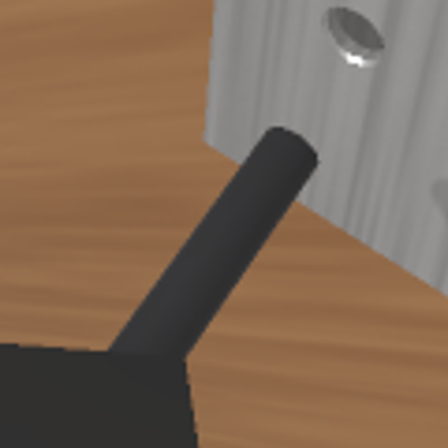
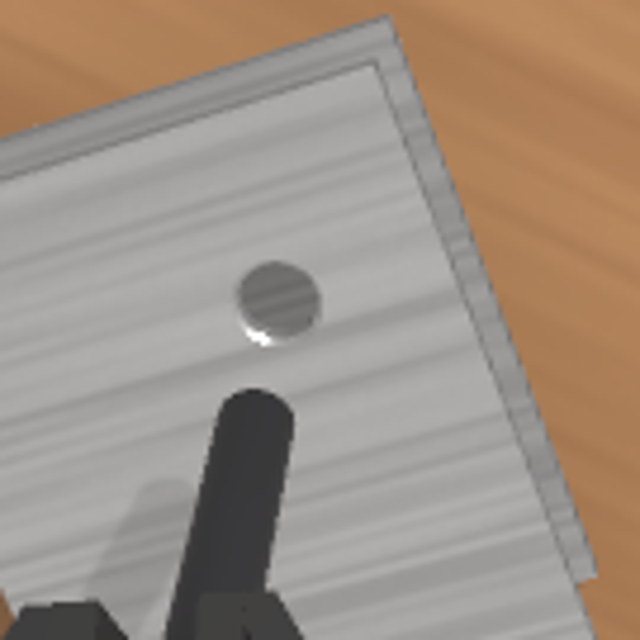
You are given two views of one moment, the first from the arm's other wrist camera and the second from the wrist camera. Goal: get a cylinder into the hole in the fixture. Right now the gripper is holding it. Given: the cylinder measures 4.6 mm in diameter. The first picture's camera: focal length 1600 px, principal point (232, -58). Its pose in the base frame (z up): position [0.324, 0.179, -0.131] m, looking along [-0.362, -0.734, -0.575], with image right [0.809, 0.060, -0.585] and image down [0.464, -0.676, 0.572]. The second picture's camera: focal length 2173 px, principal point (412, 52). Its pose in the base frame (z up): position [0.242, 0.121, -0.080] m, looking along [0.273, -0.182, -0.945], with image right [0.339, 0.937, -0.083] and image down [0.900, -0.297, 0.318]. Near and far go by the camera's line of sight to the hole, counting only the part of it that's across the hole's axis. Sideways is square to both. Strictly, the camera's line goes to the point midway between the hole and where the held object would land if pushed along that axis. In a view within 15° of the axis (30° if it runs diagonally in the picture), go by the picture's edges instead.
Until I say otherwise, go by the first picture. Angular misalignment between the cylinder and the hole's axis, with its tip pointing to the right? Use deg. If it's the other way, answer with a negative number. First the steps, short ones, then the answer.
Tip at (290, 149)
10 mm back along its center line: (220, 249)
If it were straight, that would be at (209, 242)
The difference has a component of 12.4 px to the right
At about 14.5 px/mm, that's 12.4 / 14.5 = 0.9 mm
Its tail end leans asin(0.9 / 10) = 5° that way, so its tip points to the left
=> -5
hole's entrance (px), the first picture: (352, 36)
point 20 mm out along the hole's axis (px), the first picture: (199, 208)
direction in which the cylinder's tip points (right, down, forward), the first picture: [0.51, -0.61, 0.60]
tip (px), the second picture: (256, 422)
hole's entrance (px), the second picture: (277, 304)
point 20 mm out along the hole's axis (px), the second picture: (224, 461)
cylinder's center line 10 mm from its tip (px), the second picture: (233, 525)
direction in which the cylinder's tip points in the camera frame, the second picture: [0.05, -0.40, 0.92]
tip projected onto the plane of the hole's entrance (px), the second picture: (283, 335)
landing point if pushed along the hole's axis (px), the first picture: (375, 53)
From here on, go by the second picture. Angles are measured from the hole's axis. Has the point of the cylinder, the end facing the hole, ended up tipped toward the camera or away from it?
Toward the camera
